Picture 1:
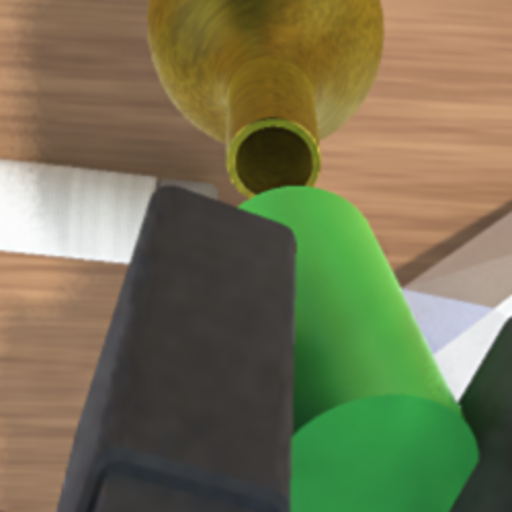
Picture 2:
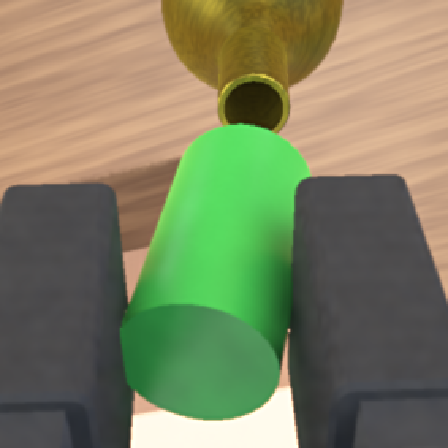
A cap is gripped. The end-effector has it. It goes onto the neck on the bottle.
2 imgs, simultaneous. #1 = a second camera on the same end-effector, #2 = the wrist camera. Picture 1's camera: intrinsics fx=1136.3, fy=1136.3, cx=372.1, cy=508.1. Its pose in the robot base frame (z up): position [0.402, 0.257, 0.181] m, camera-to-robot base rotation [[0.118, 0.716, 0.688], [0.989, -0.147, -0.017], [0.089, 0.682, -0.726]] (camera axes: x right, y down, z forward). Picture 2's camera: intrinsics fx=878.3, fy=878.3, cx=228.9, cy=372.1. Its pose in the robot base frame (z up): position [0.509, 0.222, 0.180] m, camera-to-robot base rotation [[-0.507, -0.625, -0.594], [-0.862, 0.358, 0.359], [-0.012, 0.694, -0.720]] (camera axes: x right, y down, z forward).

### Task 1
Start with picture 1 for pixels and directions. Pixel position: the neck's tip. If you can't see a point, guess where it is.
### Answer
(274, 163)
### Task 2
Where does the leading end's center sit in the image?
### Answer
(290, 265)
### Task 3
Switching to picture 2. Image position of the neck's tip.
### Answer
(253, 109)
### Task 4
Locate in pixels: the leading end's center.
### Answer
(245, 183)
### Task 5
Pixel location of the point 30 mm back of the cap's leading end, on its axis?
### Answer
(198, 357)
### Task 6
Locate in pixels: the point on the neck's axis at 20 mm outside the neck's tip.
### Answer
(255, 187)
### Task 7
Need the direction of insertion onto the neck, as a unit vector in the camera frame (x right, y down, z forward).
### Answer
[0.01, -0.69, 0.72]
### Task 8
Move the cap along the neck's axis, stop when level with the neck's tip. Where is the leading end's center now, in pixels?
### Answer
(245, 107)
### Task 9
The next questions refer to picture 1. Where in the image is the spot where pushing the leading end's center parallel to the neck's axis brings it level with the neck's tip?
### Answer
(284, 169)
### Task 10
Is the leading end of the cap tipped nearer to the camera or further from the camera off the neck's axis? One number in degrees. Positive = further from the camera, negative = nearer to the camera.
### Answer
-1
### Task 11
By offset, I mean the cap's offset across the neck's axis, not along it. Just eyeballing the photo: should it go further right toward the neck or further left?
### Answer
It should go further left.
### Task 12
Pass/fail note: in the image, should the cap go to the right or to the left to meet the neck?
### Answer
To the left
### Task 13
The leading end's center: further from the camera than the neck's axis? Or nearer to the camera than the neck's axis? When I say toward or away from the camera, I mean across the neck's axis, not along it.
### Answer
Further
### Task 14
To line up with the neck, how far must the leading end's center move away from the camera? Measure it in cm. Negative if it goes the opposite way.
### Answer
-0.1
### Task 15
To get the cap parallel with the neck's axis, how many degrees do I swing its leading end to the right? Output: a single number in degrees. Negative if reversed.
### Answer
9
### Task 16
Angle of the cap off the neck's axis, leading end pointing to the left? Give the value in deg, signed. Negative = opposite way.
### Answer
9
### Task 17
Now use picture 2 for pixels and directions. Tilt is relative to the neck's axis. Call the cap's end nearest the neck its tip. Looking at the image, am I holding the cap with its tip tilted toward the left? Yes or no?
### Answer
No
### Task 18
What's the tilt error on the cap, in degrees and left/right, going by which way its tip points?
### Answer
9° right
